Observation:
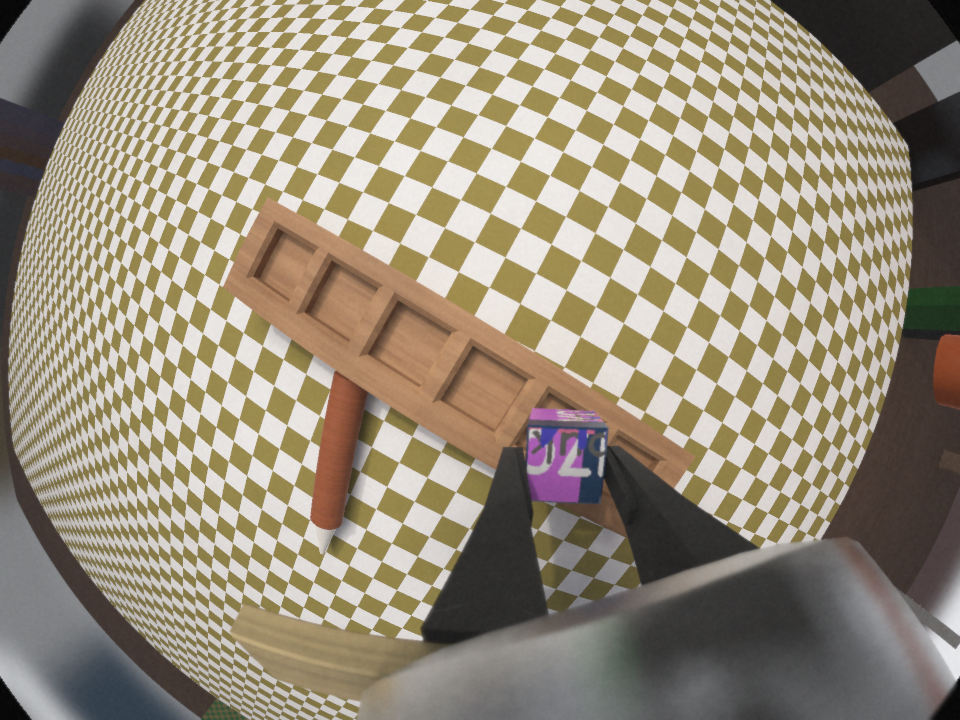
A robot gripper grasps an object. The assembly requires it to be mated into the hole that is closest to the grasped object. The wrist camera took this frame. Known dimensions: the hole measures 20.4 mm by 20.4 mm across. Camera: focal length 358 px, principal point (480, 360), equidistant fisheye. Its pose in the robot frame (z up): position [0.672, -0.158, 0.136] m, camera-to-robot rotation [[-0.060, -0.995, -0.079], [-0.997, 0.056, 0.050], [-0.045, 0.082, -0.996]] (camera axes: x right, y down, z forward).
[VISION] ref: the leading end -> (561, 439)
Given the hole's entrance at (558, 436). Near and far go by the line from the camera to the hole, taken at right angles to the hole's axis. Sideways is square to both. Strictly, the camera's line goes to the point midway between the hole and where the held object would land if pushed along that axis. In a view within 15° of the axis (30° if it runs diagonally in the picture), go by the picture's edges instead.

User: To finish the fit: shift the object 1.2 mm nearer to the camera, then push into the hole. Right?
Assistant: Not yet. That move goes the wrong way. Swing the object's back end 5 deg to the right and 8 deg further from the camera, pivoting on its leading end. Twist it 30 deg clockwise, as seen from its back end. Move the object 1.2 mm further from the camera. Then push it straight in.
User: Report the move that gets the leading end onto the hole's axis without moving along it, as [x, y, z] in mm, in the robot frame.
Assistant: [-1.2, -0.4, 0.0]
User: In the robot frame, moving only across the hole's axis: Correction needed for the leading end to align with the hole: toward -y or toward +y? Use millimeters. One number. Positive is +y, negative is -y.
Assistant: -0.4
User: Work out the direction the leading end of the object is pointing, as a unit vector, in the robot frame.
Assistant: [-0.08, -0.14, -0.99]
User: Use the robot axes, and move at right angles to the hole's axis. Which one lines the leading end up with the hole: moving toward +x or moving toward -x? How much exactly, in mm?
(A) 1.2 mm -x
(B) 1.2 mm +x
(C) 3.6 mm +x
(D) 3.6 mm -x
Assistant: A
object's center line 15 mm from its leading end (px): (563, 452)
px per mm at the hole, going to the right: 3.1
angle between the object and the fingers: 23 deg
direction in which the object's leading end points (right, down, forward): [0.19, -0.01, 0.98]
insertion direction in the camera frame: [0.04, -0.08, 1.00]
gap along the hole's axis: 7.2 mm
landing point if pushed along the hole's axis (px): (557, 432)
